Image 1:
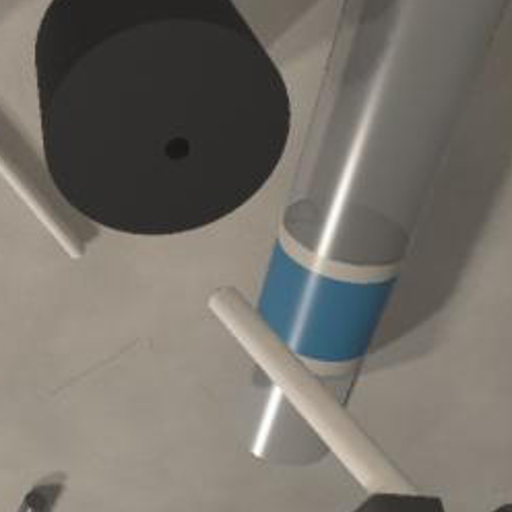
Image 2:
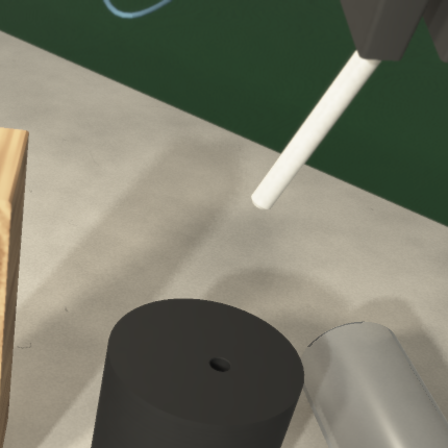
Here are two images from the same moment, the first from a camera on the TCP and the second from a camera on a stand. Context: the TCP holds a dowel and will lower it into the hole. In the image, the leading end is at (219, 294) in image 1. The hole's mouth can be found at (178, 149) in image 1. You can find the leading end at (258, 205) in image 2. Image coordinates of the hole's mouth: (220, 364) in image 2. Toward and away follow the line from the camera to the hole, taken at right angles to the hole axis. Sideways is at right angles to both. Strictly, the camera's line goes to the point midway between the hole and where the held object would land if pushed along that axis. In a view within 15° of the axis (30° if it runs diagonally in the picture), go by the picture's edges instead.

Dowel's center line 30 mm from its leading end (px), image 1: (361, 454)
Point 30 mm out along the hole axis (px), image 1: (213, 243)
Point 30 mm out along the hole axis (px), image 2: (251, 253)
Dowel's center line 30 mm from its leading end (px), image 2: (358, 69)
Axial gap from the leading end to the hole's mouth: 41.9 mm
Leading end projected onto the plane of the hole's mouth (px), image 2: (214, 366)
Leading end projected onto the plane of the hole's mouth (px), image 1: (170, 152)
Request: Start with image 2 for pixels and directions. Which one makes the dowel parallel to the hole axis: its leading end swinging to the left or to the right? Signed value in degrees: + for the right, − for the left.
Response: 20
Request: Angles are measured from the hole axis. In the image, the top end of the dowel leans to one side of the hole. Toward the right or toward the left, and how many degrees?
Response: Toward the right, 20°
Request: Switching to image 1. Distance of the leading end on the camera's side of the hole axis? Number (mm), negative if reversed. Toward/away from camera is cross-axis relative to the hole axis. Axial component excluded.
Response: -0.1
